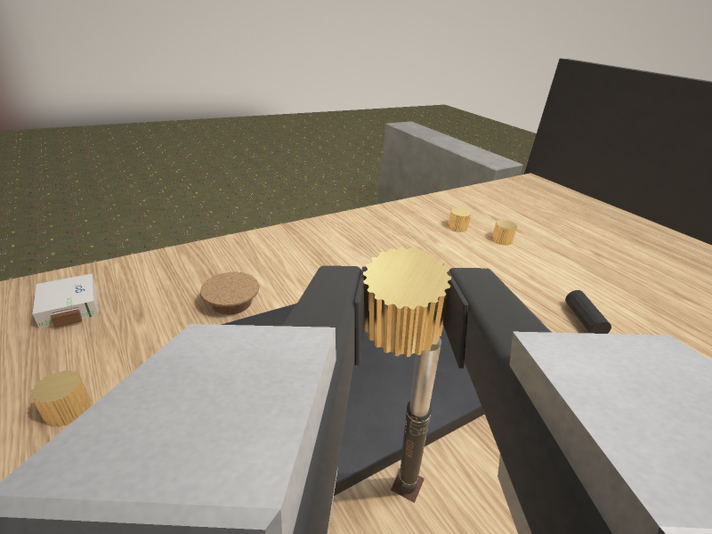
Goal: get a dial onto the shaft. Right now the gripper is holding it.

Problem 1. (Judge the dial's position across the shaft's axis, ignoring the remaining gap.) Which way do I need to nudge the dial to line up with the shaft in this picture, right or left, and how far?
Right, 8.8 mm

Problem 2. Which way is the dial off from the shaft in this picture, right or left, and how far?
Left, 8.8 mm

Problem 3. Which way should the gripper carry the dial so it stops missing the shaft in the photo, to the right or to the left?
It should carry it to the right.
